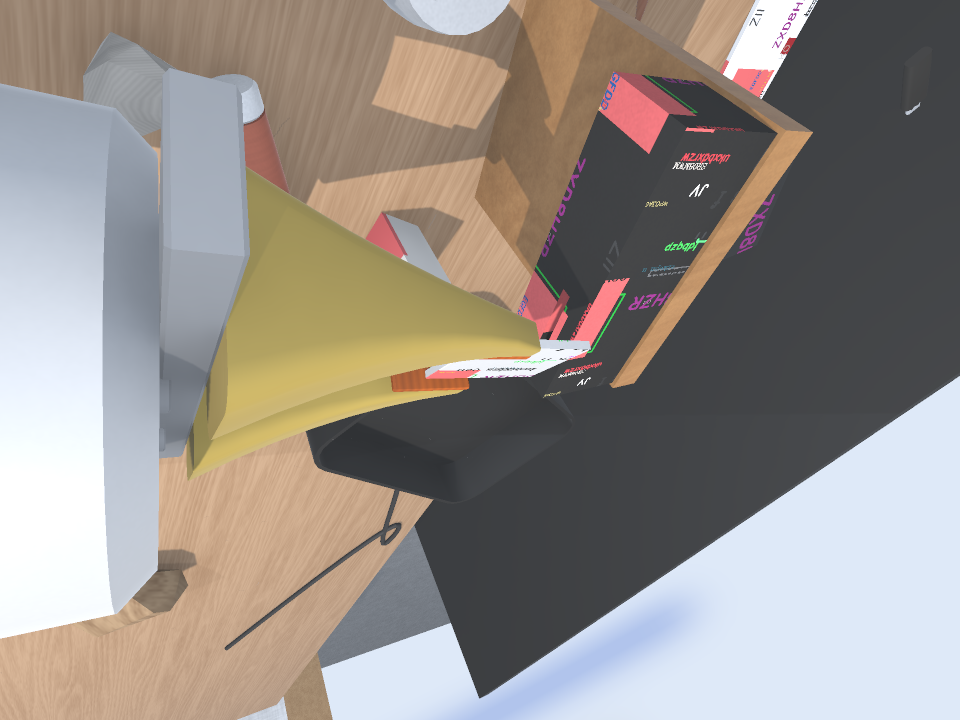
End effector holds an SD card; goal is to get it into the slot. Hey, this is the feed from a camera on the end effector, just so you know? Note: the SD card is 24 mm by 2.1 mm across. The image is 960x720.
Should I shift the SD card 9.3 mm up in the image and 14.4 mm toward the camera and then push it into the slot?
No. That move goes the wrong way. Tilt the SD card's tail end 9 deg down in the image and 6 deg away from the camera, pivoting on its leading end. Twist it 26 deg counterclockwise, as seen from its tail end. Shift the SD card 9.3 mm up in the image and 14.4 mm away from the camera. Then push it straight in.
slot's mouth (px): [550, 326]
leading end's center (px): [558, 360]
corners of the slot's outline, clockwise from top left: [563, 288], [569, 297], [539, 359], [534, 351]
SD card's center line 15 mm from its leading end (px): [510, 360]
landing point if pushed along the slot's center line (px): [587, 354]
